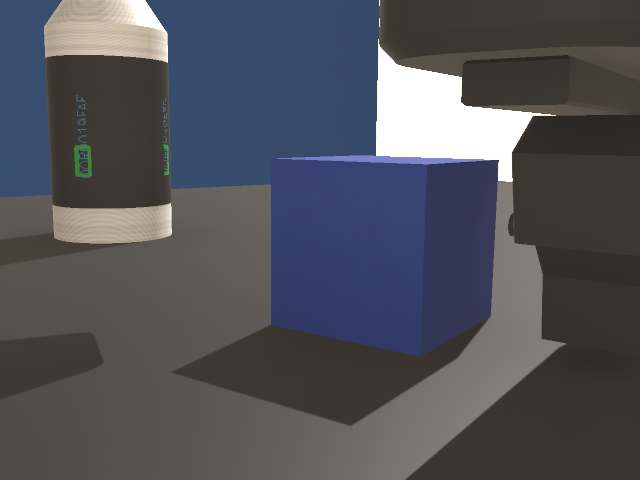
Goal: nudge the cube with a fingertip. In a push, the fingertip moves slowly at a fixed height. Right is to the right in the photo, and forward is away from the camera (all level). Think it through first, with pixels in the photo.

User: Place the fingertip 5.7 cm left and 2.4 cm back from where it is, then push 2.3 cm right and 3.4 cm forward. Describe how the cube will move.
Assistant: Center of mass: (386, 241)
Path: (336, 369) to (435, 320)
Looking along the push, its line passes 2.0 cm right of the center of mass.
Pushing on the right turns it counterclockwise.
Answer: It slides, and turns counterclockwise by about 50° (seen from above).
